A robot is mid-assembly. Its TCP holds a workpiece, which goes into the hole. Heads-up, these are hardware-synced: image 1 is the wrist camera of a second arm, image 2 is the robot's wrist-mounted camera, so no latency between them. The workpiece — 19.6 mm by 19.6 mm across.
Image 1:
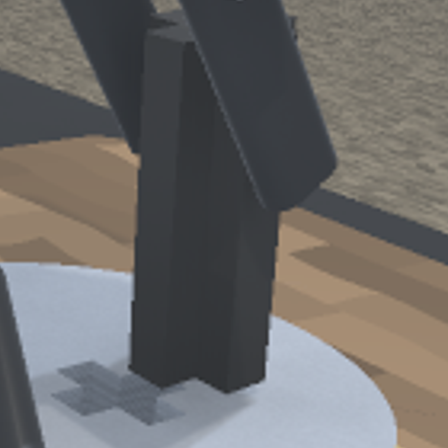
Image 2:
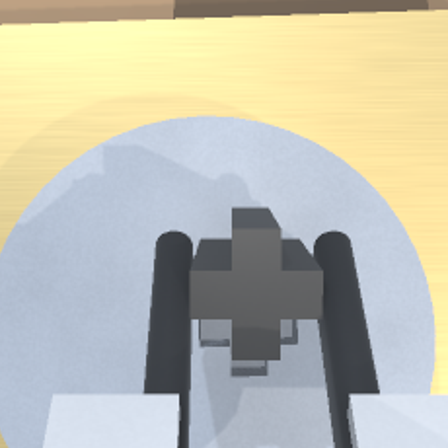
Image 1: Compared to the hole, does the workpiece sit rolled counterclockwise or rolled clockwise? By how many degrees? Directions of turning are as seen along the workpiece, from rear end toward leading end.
2° clockwise

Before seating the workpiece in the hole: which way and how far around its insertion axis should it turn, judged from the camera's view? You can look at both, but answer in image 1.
counterclockwise 2°

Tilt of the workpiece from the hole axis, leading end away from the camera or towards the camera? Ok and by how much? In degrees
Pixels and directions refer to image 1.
4° away

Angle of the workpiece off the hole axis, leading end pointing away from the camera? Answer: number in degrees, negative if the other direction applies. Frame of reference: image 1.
+4

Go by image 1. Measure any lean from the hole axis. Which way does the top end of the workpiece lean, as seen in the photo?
Left

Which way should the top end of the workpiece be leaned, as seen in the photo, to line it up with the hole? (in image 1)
Right

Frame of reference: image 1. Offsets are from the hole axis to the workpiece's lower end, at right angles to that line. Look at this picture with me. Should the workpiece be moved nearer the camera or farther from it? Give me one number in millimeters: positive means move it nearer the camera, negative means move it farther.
+10 mm
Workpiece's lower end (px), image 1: x=196, y=361
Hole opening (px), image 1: x=119, y=391
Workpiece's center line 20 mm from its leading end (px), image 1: x=205, y=236
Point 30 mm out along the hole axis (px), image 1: x=147, y=193
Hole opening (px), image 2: x=248, y=327
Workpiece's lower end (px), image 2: x=249, y=256
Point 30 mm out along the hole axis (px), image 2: x=253, y=341
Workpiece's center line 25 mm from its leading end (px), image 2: x=252, y=273
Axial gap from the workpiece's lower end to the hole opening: 2 mm
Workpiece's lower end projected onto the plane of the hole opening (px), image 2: x=249, y=256
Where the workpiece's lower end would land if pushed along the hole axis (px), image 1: x=194, y=374

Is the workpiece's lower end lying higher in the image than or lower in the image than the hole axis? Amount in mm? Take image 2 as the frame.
14 mm higher

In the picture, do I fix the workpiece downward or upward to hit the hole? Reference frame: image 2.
Fix it downward in the picture.

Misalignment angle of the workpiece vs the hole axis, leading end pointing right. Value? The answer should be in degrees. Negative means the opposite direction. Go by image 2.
+1
